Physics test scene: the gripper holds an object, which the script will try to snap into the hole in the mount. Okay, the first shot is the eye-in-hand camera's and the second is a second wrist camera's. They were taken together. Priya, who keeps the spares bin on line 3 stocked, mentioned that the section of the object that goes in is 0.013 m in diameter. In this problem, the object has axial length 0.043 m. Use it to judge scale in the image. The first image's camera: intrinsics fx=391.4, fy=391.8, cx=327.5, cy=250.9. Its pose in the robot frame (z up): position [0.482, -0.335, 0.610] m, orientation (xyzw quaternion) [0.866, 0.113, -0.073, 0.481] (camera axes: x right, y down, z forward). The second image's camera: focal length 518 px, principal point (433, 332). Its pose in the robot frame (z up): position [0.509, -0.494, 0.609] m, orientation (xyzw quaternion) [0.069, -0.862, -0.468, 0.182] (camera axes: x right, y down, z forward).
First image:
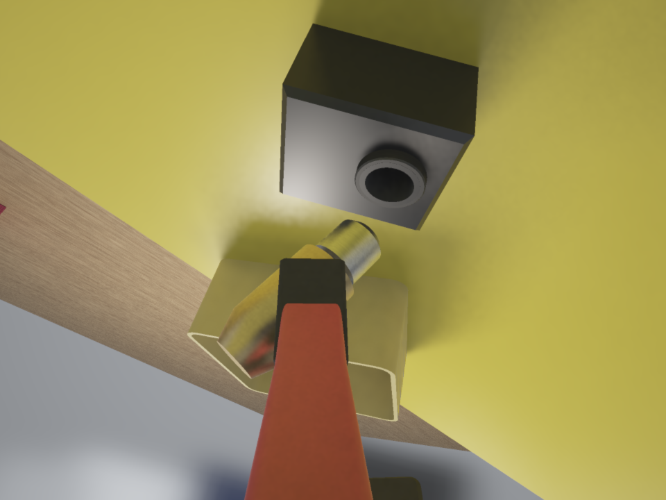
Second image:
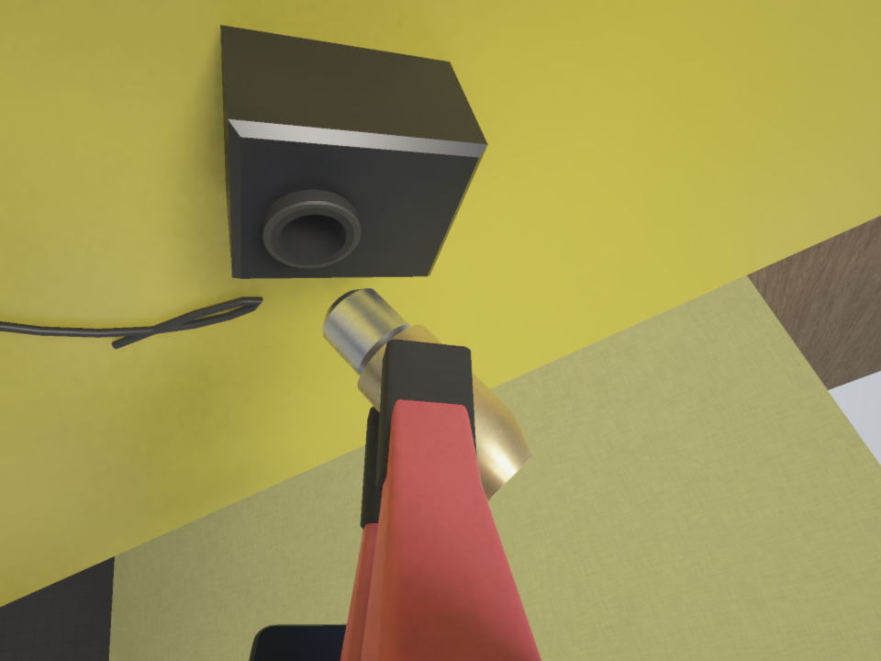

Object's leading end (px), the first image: (365, 235)
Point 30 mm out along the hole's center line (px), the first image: (369, 278)
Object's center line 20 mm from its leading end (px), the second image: (415, 382)
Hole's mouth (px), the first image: (389, 185)
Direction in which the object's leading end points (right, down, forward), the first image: [0.68, -0.62, 0.39]
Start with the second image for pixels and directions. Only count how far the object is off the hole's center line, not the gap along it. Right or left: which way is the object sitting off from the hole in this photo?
right
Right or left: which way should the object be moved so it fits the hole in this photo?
left
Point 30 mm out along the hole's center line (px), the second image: (336, 365)
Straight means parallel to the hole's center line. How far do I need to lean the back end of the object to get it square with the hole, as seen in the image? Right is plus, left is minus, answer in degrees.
-29°
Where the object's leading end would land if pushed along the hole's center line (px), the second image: (329, 237)
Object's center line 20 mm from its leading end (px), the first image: (310, 288)
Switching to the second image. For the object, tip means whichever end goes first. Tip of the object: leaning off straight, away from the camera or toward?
Toward
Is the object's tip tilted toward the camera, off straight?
Yes.
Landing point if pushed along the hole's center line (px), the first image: (377, 183)
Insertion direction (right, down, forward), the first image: [0.24, -0.82, 0.53]
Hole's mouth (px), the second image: (313, 238)
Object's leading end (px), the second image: (344, 308)
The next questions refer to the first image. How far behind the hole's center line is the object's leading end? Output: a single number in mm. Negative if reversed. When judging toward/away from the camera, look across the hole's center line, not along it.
0.2
